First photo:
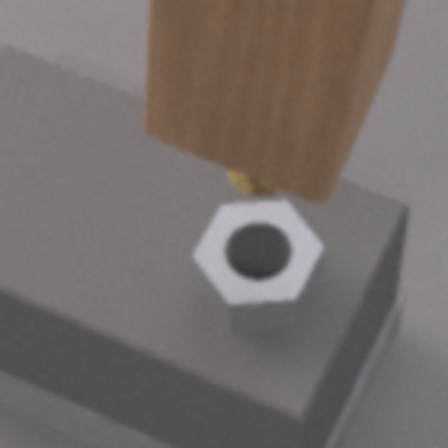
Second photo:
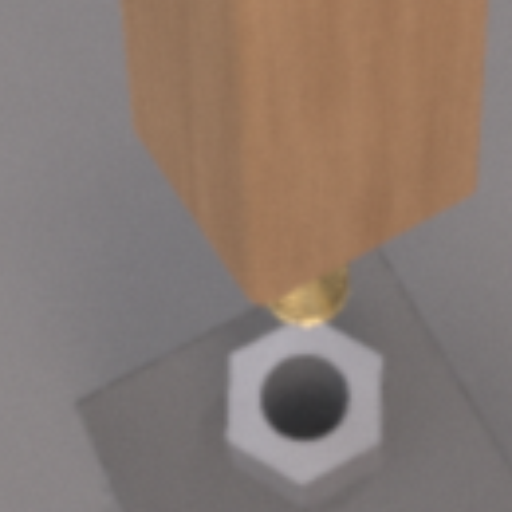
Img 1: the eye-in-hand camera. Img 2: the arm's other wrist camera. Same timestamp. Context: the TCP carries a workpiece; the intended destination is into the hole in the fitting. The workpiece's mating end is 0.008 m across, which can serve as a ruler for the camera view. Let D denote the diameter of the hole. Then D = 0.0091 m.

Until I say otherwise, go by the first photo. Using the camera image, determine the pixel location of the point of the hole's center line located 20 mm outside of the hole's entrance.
(258,171)
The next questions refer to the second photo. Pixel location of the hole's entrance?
(304,397)
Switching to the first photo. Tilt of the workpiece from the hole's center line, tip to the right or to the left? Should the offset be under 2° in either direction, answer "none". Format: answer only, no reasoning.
left
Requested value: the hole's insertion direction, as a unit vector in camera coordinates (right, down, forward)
[-0.06, 0.59, 0.81]
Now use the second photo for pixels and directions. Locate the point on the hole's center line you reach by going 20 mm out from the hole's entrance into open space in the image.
(293,325)
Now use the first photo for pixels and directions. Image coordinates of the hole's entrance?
(258,251)
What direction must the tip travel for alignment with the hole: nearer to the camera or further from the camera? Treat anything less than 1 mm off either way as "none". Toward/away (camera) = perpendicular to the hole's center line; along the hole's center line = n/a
further
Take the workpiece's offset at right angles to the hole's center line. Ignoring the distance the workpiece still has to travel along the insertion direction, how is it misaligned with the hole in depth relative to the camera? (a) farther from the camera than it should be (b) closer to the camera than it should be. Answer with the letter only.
b
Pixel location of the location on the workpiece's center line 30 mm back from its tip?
(276,53)
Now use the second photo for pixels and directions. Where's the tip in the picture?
(305,289)
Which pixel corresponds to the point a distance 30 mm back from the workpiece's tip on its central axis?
(301,95)
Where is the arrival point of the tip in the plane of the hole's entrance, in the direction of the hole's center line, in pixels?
(317,379)
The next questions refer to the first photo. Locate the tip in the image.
(259,169)
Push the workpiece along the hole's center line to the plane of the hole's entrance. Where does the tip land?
(258,265)
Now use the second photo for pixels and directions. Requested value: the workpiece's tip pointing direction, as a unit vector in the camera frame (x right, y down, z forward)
[0.01, 0.67, 0.74]
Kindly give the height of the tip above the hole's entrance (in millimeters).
24.0 mm
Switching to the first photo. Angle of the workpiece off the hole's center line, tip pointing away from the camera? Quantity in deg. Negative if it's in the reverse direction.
8
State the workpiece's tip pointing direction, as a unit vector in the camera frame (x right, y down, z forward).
[-0.12, 0.46, 0.88]
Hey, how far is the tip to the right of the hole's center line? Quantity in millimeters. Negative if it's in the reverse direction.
0.0
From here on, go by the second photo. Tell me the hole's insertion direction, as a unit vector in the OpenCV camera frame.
[0.05, 0.54, 0.84]
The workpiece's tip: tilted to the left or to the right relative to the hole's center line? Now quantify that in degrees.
left, 3°
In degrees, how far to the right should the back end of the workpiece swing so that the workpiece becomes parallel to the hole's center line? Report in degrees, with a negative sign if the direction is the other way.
-3
